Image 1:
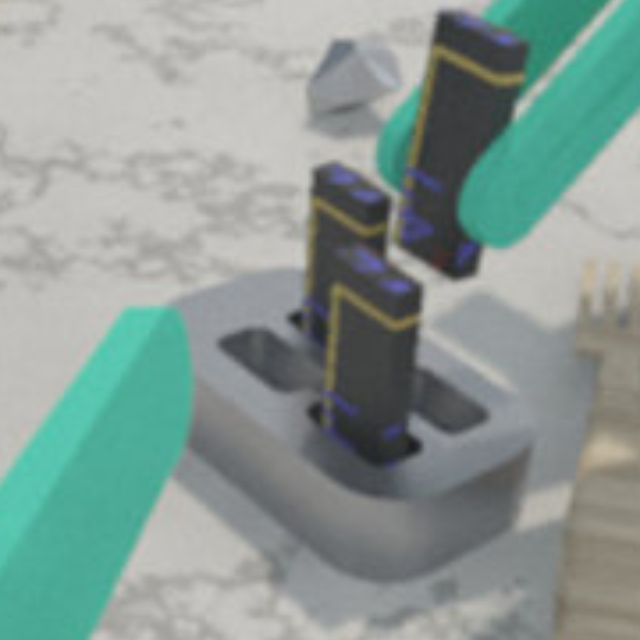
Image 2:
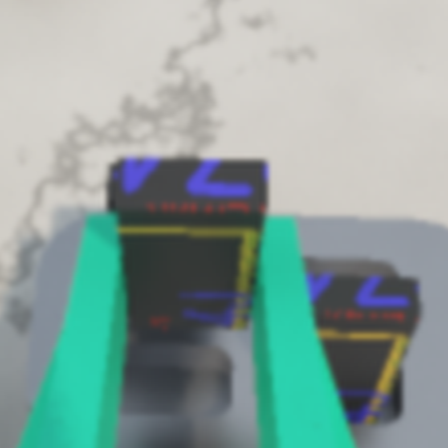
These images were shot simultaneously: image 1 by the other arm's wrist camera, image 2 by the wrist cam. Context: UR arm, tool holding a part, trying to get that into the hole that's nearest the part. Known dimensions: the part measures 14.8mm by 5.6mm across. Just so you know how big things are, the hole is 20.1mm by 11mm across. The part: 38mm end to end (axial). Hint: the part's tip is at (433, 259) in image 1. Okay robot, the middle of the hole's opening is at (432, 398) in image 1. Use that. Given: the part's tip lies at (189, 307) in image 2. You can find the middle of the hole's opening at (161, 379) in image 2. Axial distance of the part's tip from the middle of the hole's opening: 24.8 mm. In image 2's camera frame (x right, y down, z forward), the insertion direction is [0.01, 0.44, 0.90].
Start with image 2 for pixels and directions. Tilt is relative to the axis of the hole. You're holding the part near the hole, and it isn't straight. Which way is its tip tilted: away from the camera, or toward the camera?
away
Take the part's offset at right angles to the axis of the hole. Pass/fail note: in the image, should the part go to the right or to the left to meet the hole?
To the left
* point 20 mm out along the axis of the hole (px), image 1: (445, 295)
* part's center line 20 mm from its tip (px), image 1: (458, 142)
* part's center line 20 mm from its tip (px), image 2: (190, 250)
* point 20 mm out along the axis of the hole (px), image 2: (160, 321)
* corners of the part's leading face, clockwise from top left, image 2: (130, 284), (248, 286), (248, 329), (129, 327)
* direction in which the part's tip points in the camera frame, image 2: [0.01, 0.33, 0.94]
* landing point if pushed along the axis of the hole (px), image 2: (187, 380)
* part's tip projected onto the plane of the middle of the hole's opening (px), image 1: (418, 388)
